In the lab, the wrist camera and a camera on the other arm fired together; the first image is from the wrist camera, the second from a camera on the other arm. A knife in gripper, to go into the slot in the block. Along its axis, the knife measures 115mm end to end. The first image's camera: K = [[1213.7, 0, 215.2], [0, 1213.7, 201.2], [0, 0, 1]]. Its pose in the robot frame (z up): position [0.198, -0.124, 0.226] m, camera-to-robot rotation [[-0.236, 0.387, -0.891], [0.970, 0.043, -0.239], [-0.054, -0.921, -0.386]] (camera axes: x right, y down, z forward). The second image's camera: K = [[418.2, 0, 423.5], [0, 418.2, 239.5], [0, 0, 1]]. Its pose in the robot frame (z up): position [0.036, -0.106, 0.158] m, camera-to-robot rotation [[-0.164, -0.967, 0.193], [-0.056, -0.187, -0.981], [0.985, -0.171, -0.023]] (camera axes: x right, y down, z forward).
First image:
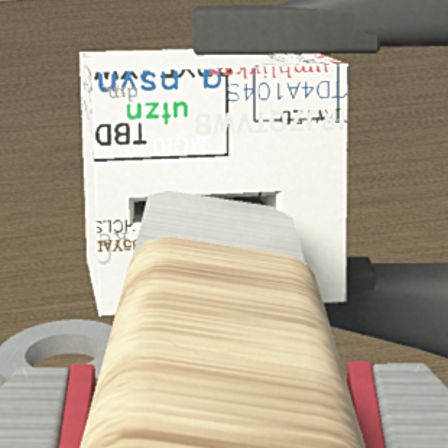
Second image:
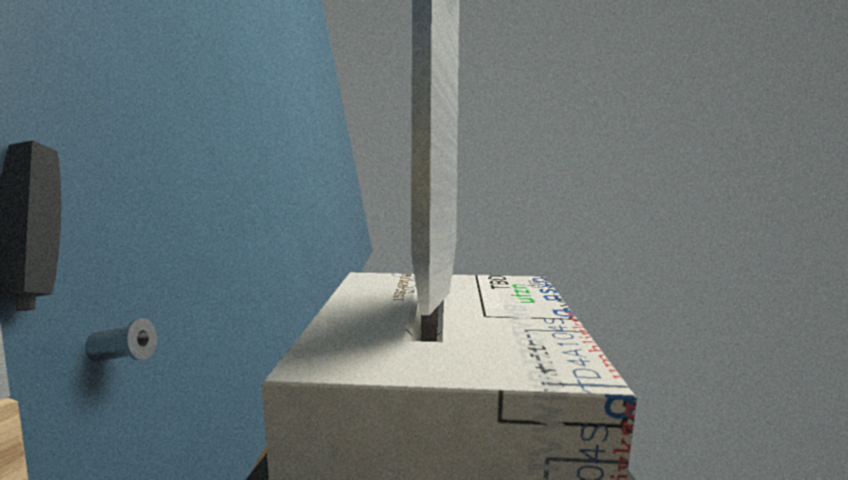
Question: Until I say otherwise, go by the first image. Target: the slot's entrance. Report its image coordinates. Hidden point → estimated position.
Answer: (206, 210)
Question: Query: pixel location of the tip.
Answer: (219, 202)
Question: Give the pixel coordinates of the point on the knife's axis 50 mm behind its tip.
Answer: (220, 302)
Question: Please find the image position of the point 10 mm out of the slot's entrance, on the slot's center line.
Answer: (217, 224)
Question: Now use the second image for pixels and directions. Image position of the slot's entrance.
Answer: (427, 306)
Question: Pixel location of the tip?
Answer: (436, 302)
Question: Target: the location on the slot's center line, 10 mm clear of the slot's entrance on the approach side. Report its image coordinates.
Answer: (428, 240)
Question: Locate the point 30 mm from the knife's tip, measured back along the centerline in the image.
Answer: (438, 88)
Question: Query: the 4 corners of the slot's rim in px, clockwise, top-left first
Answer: (421, 283), (440, 283), (436, 339), (410, 338)
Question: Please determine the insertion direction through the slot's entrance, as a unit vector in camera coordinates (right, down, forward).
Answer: [-0.01, 0.98, 0.21]
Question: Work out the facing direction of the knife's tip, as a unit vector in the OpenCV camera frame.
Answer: [-0.01, 1.00, 0.06]
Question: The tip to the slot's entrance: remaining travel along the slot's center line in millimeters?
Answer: 1.3 mm
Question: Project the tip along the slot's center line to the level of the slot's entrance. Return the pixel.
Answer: (436, 311)
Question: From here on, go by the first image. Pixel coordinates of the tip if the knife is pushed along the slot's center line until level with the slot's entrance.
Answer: (217, 200)
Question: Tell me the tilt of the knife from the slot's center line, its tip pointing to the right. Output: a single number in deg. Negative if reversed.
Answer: +9
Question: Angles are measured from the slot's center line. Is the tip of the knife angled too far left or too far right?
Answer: Too far right
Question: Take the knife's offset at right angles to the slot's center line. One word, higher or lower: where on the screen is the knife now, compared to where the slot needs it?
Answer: higher
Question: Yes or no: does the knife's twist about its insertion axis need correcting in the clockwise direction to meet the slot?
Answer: No
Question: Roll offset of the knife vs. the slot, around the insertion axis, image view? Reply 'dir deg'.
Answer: cw 10
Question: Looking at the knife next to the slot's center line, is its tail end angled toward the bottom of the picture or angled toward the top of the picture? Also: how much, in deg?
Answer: Down, 1°
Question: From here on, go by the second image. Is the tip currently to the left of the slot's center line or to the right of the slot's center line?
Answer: Right
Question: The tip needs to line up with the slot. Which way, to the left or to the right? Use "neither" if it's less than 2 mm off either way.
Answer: neither
